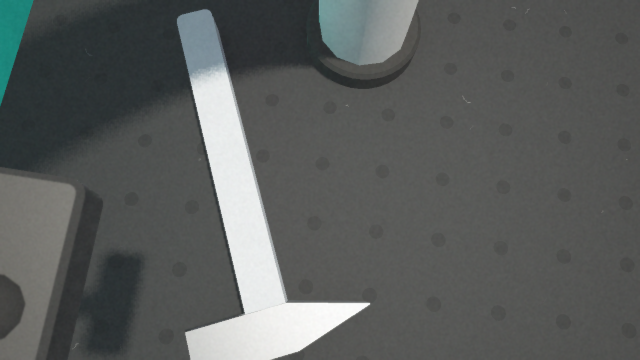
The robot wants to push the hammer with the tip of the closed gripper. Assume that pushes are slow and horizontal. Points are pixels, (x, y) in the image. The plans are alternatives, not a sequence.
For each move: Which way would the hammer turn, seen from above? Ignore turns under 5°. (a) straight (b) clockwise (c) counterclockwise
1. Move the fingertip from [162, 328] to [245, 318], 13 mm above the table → c
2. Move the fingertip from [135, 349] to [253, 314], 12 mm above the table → a
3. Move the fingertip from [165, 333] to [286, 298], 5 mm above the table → a
